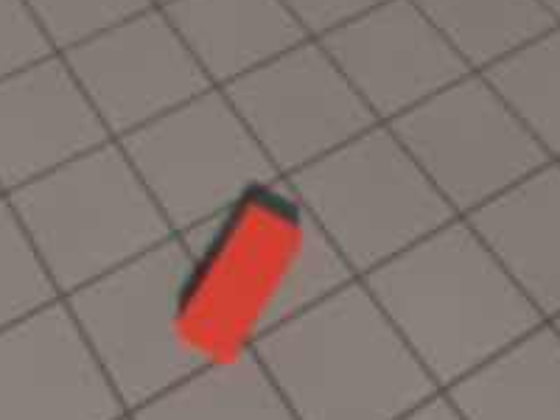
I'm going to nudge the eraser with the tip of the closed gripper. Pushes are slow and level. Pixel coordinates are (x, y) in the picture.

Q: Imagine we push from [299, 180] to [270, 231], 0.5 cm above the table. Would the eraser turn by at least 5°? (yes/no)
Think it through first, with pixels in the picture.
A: In the picture, it goes mostly down.
The center of mass is at [241, 283].
The push's line passes through the center of mass.
Pushing down, through the center of mass, slides it with almost no turn.
Answer: no
